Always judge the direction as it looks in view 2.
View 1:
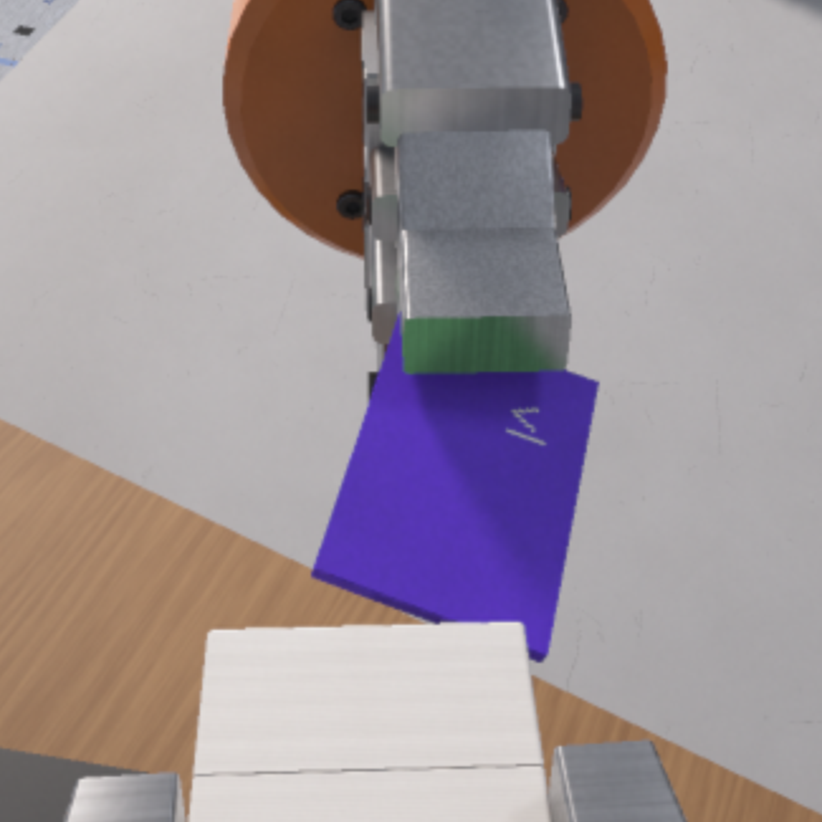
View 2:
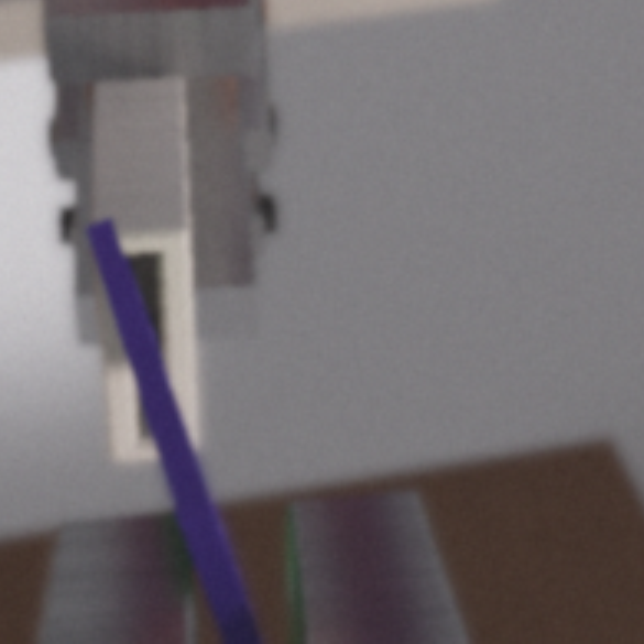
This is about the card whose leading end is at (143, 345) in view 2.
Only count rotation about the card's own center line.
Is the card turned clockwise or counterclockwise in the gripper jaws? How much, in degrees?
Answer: Counterclockwise, 14 deg
